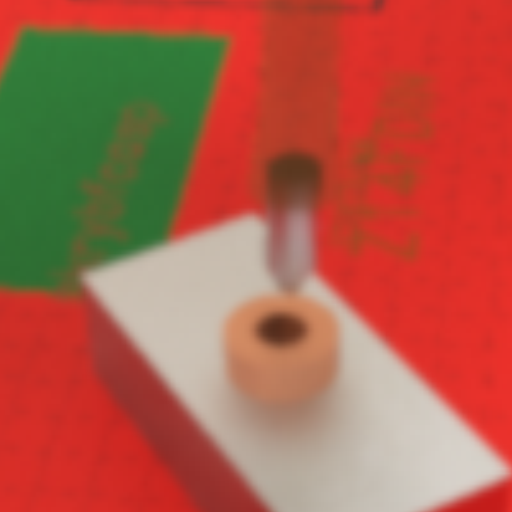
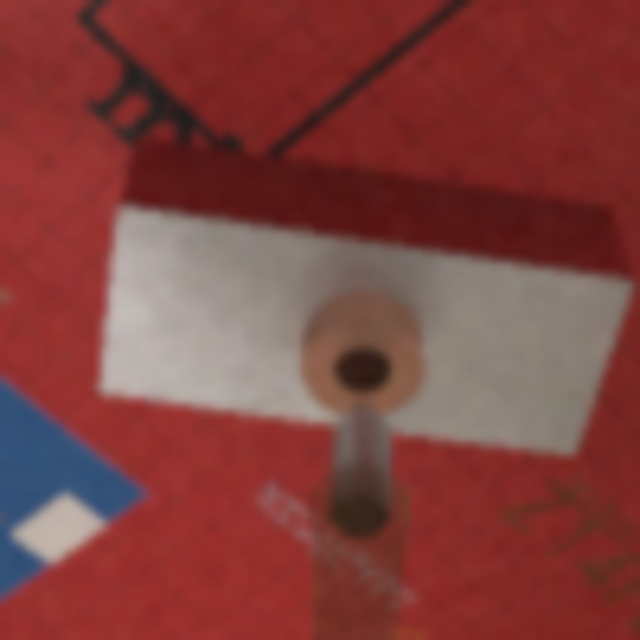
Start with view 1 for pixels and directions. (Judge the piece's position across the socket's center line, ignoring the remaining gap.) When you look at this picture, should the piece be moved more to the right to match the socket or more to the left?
left
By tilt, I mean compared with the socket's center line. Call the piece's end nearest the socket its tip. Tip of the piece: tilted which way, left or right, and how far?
3° to the left
